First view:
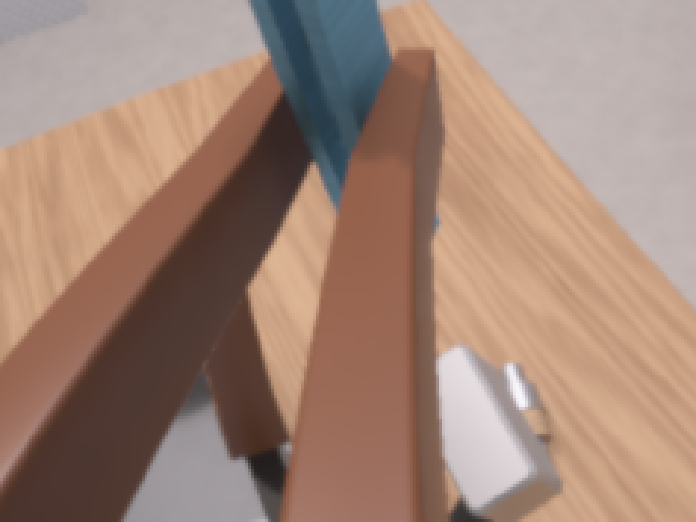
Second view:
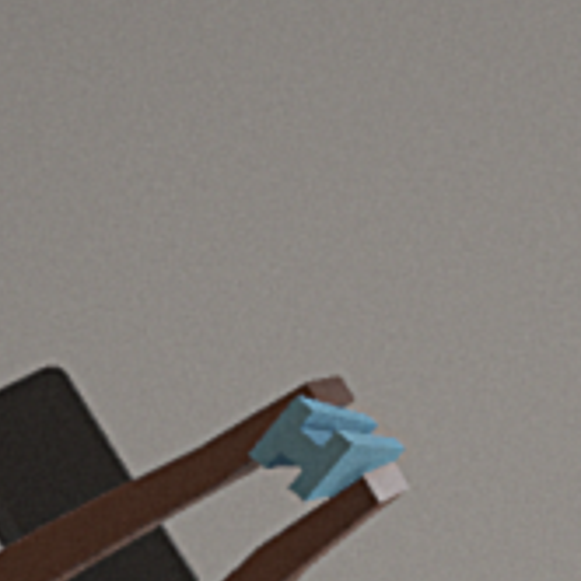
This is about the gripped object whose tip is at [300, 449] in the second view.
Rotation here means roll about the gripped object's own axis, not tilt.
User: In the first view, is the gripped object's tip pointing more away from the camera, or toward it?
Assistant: Away
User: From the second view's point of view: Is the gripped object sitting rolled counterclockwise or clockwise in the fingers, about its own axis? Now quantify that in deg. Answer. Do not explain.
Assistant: Counterclockwise, 17°
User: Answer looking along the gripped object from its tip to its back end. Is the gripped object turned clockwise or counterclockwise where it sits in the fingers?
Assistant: Counterclockwise
